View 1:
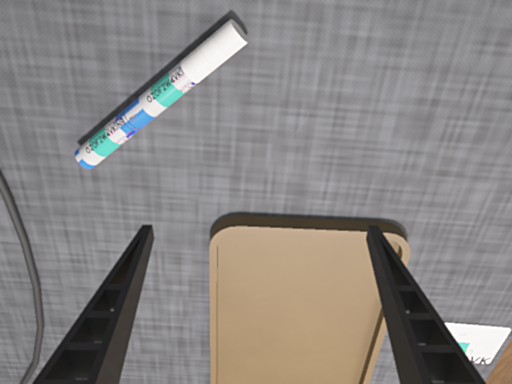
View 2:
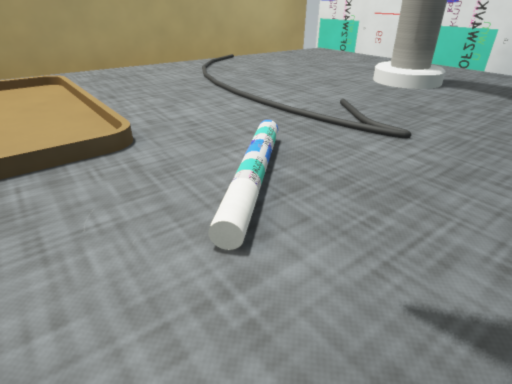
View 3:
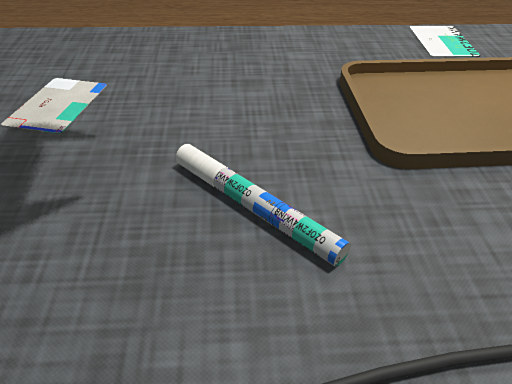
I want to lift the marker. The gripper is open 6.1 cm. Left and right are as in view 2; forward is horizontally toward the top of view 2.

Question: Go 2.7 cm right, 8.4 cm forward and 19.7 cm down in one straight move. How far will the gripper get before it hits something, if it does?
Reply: About 20.2 cm
